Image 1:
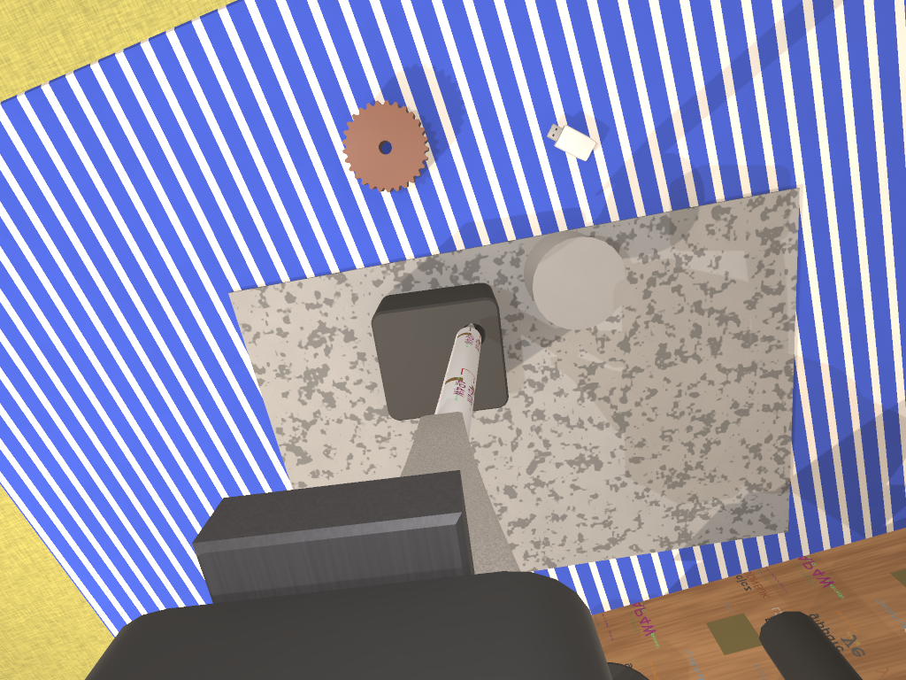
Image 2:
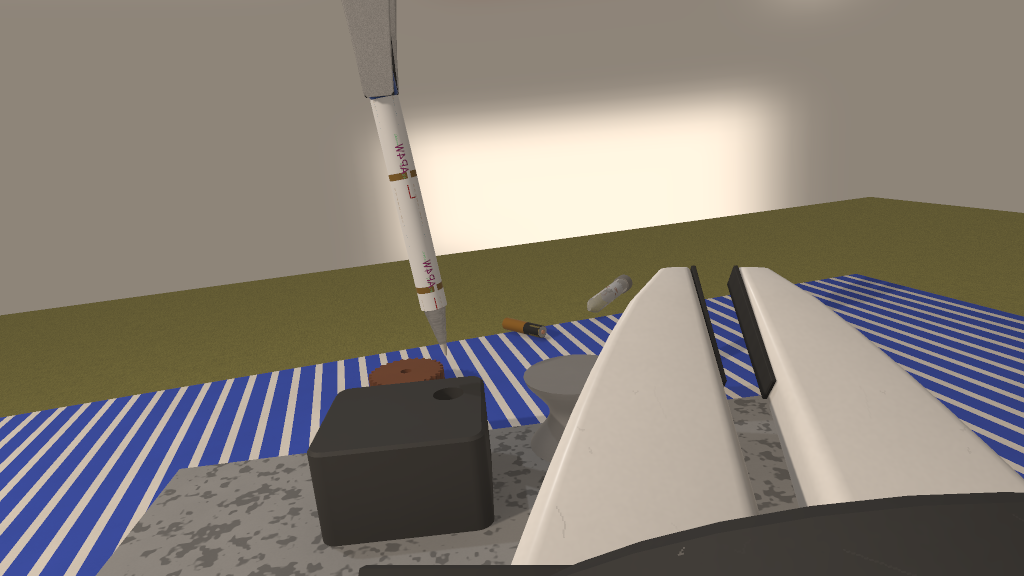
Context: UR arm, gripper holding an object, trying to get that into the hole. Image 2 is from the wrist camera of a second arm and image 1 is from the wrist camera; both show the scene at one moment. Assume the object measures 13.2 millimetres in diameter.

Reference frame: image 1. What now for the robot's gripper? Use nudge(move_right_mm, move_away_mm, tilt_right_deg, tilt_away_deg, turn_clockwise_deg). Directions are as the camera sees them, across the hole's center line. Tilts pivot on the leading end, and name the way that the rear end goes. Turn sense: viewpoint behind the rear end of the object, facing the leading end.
nudge(-0.4, 12.1, 6, 0, 0)
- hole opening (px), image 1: (472, 335)
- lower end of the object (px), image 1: (471, 324)
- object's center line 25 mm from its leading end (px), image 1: (468, 338)
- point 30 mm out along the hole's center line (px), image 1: (475, 352)
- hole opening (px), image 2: (448, 393)
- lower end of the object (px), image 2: (445, 355)
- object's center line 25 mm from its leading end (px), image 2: (434, 309)
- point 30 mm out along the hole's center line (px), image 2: (441, 336)
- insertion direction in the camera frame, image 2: [0.09, 0.97, 0.24]
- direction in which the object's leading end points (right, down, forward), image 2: [0.19, 0.95, 0.25]
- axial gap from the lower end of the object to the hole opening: 16 mm
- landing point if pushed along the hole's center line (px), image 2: (449, 384)
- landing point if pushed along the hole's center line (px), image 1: (470, 316)

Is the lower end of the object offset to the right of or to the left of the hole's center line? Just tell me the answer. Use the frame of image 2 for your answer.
right

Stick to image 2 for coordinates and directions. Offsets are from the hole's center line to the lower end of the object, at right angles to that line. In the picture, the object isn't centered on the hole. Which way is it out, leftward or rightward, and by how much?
Rightward, 1 mm
